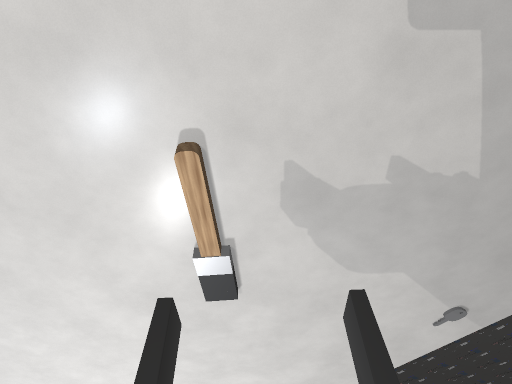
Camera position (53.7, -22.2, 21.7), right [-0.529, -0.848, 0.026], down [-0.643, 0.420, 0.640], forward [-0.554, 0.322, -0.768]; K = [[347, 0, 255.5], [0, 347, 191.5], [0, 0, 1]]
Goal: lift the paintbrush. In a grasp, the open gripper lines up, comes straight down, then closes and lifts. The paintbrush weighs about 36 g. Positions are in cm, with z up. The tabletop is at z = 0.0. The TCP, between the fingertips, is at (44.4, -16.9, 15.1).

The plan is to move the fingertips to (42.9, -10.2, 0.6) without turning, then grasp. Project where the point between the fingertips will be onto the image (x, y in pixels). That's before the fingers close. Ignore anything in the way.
(188, 172)

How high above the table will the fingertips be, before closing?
0.6 cm

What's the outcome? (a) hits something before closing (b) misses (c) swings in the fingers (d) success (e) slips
d

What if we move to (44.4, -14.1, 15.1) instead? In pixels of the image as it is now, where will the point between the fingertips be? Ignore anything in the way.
(199, 331)

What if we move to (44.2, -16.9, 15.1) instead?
(264, 310)
